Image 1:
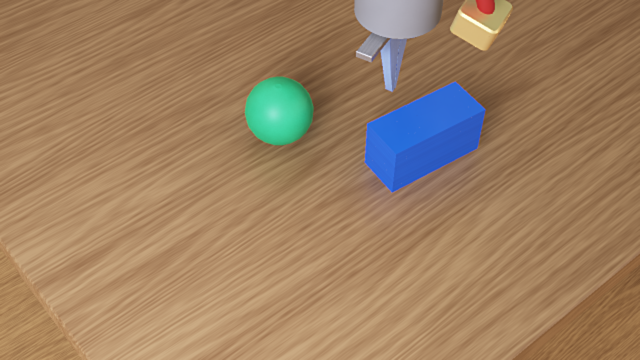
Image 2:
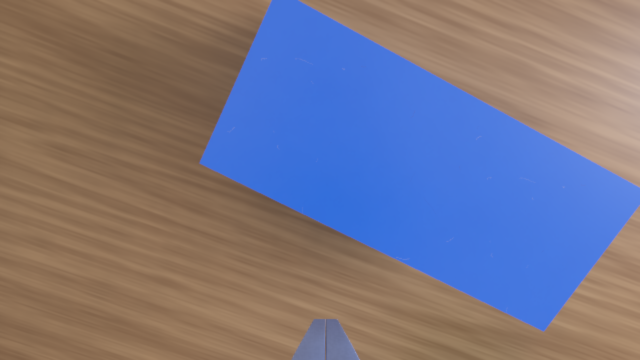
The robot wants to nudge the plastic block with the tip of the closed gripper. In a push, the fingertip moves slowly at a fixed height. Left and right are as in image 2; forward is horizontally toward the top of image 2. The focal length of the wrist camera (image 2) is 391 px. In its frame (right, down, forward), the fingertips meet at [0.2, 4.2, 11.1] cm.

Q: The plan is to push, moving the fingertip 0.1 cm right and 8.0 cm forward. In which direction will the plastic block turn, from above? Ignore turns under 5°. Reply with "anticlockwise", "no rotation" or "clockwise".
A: clockwise

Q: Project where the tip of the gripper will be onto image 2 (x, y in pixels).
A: [331, 24]

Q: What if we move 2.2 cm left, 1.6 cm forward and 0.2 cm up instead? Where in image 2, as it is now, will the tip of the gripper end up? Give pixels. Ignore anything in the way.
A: [245, 277]
